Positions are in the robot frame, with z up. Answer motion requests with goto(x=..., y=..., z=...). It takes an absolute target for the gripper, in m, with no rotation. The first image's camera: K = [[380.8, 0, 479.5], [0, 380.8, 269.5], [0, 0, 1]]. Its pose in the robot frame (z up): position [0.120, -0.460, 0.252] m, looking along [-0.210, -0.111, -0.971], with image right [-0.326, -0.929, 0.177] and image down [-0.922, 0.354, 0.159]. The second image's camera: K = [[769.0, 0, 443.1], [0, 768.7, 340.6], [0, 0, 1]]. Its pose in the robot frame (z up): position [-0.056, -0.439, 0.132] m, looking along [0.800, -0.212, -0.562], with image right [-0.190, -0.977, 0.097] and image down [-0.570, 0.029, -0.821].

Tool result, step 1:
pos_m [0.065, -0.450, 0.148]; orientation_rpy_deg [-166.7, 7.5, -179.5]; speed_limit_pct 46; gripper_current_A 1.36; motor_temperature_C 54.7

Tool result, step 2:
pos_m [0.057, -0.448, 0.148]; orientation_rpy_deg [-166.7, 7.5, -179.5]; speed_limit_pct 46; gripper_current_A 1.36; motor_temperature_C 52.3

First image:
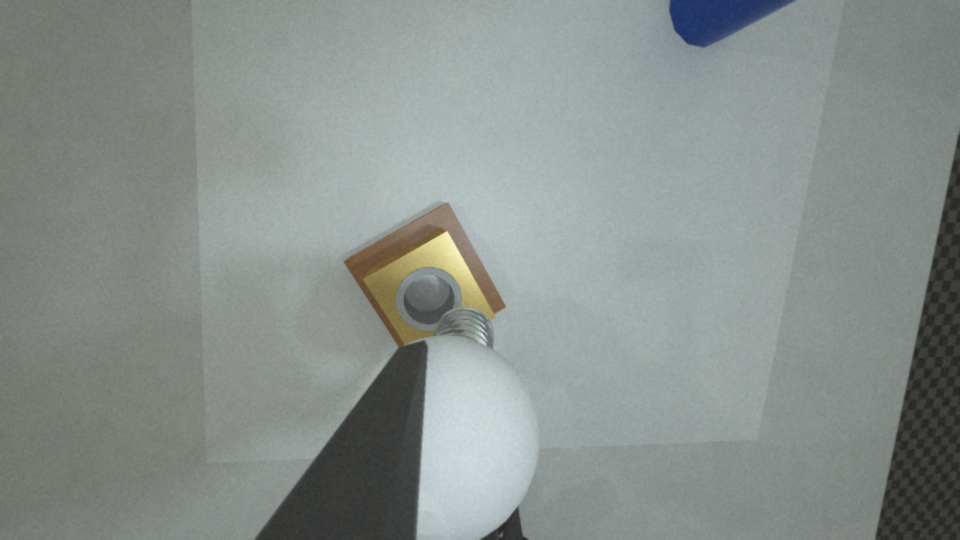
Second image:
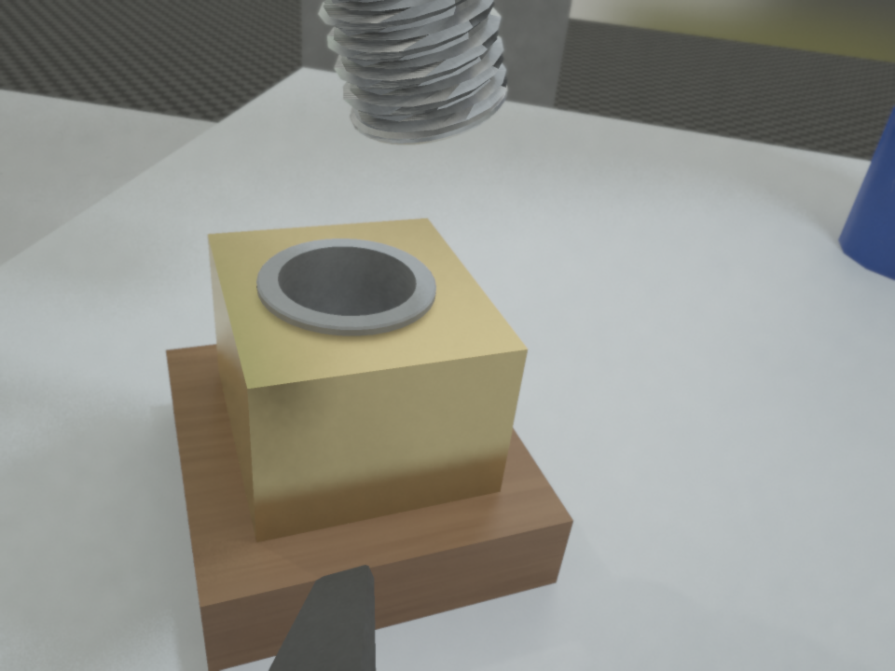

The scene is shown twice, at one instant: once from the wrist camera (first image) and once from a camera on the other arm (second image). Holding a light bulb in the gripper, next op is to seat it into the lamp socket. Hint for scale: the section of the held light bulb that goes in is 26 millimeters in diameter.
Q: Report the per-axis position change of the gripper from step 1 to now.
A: [-0.008, 0.002, 0.000]
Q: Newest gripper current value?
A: 1.36 A
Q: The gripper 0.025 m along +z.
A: goto(x=0.057, y=-0.448, z=0.173)
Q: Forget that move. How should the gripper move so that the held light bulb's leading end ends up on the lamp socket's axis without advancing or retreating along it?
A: goto(x=0.067, y=-0.437, z=0.148)
